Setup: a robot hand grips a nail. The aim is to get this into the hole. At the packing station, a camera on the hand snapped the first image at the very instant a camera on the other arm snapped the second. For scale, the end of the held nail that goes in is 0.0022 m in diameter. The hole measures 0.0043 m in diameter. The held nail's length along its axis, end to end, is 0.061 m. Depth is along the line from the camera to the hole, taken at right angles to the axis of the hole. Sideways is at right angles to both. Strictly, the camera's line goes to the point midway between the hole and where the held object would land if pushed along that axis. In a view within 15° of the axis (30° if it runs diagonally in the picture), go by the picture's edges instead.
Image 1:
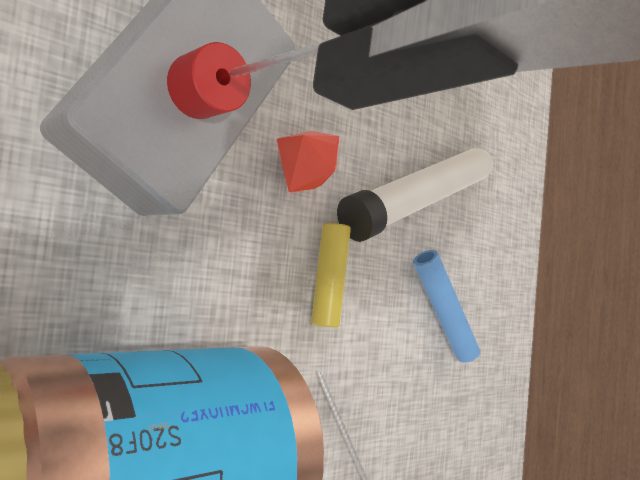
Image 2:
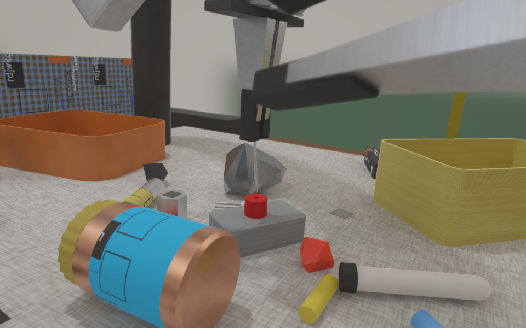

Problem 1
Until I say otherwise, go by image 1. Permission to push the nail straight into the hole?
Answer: No. Swing the nail's back end 2° up in the image and 5° away from the camera, pivoting on its tip. Then push it straight in.

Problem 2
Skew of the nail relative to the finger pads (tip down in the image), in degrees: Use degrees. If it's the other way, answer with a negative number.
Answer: -4
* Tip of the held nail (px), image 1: (229, 74)
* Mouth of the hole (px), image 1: (223, 76)
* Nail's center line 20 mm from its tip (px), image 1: (272, 61)
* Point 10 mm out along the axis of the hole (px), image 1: (245, 68)
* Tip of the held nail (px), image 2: (256, 194)
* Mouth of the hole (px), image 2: (256, 197)
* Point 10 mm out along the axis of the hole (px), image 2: (256, 185)
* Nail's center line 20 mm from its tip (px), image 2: (255, 169)
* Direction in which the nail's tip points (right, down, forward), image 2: [0.03, 0.95, 0.31]
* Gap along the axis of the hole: 2.8 mm
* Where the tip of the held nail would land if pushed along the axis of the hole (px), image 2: (256, 197)
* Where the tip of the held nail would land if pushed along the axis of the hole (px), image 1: (223, 76)

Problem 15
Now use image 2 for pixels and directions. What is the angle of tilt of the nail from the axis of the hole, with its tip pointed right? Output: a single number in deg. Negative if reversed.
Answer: 4

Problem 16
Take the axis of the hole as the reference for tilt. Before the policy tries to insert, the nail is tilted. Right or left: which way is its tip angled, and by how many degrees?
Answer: Right, 4 degrees
